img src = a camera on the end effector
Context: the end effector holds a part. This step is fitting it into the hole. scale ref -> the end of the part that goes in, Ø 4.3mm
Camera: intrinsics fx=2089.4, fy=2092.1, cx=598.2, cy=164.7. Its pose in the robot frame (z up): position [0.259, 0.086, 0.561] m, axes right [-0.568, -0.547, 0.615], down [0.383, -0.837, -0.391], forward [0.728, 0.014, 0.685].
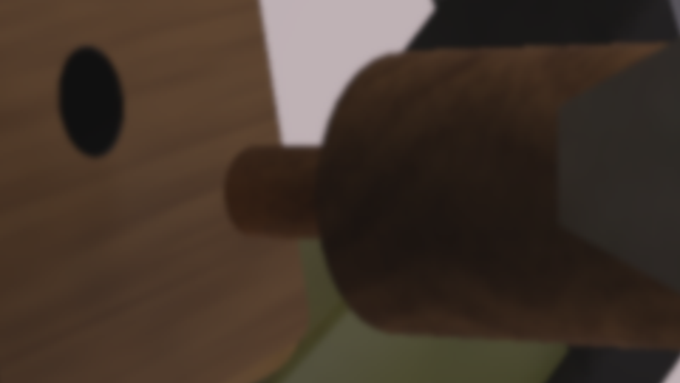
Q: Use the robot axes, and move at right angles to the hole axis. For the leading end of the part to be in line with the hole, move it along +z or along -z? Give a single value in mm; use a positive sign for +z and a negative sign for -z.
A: -2.2
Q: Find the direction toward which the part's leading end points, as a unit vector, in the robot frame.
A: [0.86, 0.48, -0.18]
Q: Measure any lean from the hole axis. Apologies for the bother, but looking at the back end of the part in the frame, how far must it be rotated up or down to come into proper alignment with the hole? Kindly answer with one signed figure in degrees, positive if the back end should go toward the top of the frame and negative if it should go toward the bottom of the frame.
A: +3.4°
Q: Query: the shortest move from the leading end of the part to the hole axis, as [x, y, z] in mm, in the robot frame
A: [-3.5, 4.6, -2.2]
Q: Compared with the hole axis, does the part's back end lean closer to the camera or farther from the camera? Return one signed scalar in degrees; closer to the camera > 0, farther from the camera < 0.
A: 9.6
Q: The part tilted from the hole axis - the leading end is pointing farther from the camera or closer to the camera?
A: farther
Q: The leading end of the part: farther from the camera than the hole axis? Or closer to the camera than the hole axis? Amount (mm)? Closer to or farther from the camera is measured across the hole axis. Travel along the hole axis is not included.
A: 4.2 mm farther
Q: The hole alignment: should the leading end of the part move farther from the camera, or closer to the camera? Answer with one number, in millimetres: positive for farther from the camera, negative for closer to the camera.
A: -4.2
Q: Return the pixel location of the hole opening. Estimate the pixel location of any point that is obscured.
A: (92, 101)
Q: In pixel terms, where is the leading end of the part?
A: (253, 191)
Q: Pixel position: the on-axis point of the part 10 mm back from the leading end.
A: (434, 193)
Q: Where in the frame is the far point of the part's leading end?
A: (283, 188)
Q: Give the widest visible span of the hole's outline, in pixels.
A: 109
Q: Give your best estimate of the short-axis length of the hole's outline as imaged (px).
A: 64
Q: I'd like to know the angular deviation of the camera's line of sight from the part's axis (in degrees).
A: 49.9
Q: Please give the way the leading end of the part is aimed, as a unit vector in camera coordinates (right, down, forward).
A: [-0.86, 0.00, 0.51]
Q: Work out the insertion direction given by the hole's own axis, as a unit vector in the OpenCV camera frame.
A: [-0.93, 0.07, 0.36]
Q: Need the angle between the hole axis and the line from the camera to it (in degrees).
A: 55.2
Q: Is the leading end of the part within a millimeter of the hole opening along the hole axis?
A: no
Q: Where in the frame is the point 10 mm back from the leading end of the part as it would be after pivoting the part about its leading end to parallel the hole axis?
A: (452, 177)
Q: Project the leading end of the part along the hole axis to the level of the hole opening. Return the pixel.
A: (153, 198)
